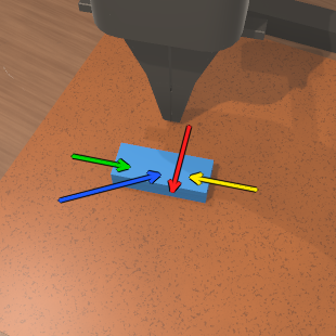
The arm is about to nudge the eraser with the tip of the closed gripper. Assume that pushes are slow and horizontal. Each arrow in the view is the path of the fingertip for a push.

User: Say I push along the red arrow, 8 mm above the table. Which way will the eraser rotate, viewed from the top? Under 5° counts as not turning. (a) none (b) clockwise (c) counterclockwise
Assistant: b
